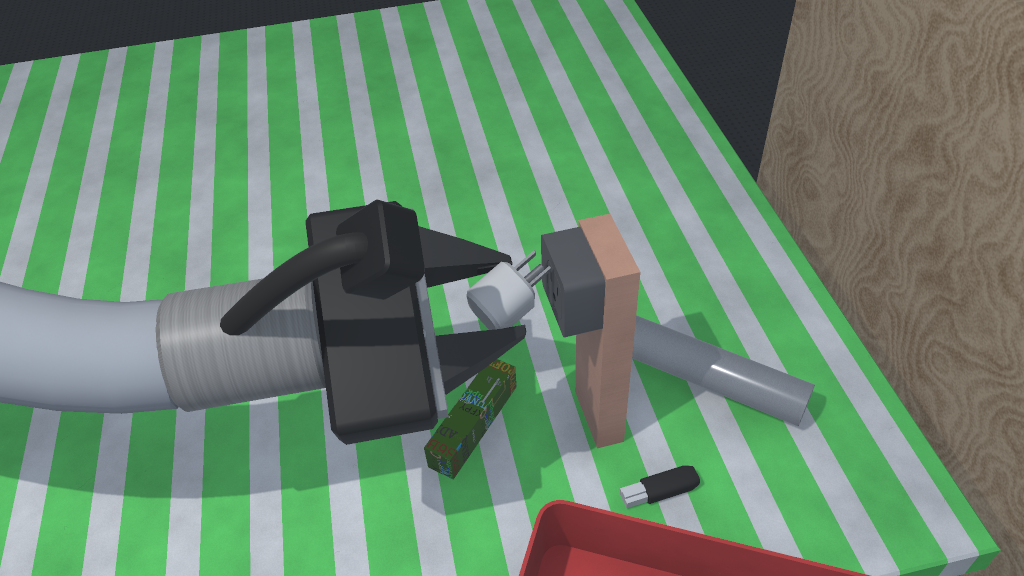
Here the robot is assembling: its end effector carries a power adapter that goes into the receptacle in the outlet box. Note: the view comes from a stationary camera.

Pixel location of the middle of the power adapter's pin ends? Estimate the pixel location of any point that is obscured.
(542, 263)
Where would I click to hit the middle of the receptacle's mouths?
(554, 290)
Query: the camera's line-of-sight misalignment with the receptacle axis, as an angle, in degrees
79
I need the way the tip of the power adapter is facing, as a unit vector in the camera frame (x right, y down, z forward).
[0.74, -0.64, 0.19]
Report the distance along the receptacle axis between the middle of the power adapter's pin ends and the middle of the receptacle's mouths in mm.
4.1 mm
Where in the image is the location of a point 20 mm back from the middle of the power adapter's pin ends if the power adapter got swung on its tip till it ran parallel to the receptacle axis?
(509, 270)
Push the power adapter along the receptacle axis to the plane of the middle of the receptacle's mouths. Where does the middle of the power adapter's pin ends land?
(549, 261)
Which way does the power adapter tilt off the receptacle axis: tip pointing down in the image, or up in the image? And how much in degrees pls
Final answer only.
28 degrees up
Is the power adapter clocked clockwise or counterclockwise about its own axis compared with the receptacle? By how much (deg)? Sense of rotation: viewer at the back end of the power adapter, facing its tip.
24 degrees clockwise
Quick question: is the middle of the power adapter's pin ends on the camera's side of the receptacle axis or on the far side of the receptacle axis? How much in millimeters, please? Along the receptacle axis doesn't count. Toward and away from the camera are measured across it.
Hard to tell from this view: somewhere between 7.0 mm to the camera's side and 6.0 mm to the far side. A closer look or another angle would help.
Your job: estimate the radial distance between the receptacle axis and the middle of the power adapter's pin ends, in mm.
17.1
